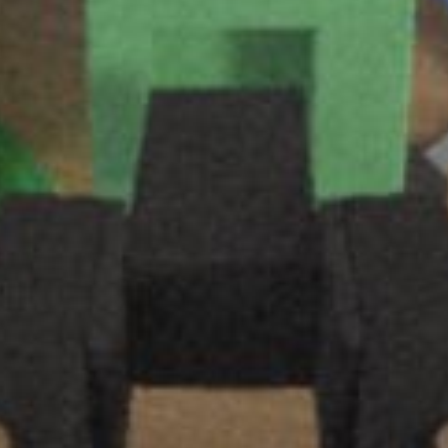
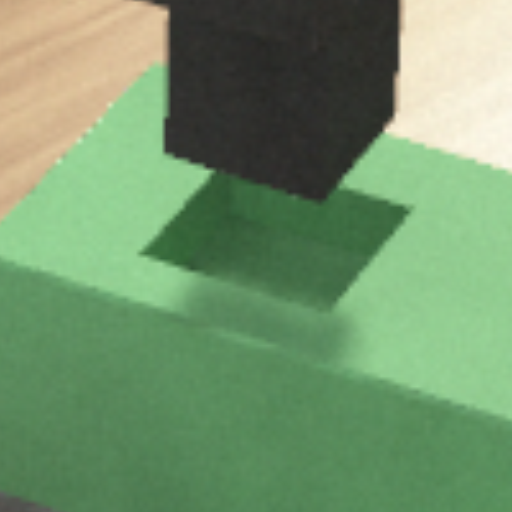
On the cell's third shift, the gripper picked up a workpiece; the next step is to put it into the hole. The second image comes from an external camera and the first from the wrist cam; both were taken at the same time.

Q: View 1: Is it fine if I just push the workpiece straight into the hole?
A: Yes. It's lined up and straight, so guide it straight in.
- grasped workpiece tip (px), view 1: (226, 148)
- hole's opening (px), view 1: (232, 100)
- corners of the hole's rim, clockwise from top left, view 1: (147, 26), (317, 26), (313, 166), (150, 166)
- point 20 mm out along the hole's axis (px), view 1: (232, 184)
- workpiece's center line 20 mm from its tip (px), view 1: (224, 248)
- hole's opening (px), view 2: (278, 231)
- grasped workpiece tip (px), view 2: (280, 138)
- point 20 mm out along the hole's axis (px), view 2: (285, 66)
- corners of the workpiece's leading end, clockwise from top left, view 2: (241, 72), (395, 120), (322, 206), (164, 157)
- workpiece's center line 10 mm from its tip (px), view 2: (284, 54)
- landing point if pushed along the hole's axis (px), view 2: (276, 235)
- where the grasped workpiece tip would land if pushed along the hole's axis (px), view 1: (226, 101)
